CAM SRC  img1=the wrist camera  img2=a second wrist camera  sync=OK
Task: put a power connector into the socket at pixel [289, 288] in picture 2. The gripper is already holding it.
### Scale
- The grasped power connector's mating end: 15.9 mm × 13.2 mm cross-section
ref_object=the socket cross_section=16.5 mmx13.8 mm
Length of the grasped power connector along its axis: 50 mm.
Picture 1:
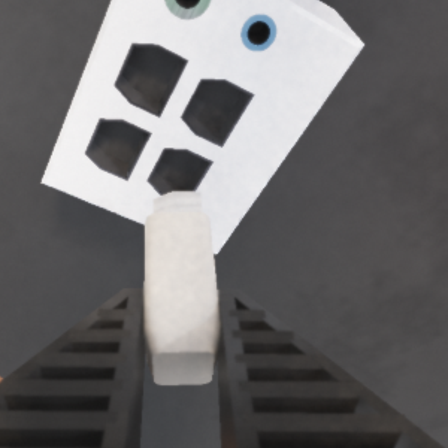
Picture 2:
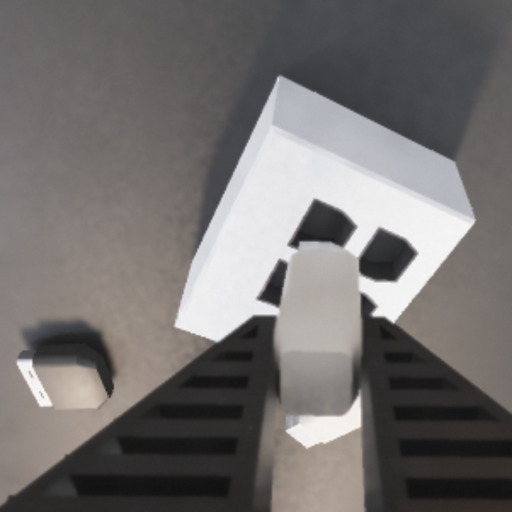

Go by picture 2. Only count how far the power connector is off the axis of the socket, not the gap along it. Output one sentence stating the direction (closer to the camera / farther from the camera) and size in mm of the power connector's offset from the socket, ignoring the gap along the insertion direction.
The power connector is 22.6 mm closer to the camera.

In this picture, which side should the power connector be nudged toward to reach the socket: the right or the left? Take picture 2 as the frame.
It should be nudged toward the left.

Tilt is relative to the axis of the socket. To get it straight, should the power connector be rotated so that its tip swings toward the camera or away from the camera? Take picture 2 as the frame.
Toward the camera

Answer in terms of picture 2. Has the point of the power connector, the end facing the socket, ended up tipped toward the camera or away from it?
Away from it

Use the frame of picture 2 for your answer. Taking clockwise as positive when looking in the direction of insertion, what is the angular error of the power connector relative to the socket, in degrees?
-27°

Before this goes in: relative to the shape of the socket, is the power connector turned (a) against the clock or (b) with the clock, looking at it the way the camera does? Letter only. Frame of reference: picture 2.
a

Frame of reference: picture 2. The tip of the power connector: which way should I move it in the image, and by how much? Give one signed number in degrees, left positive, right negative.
3°
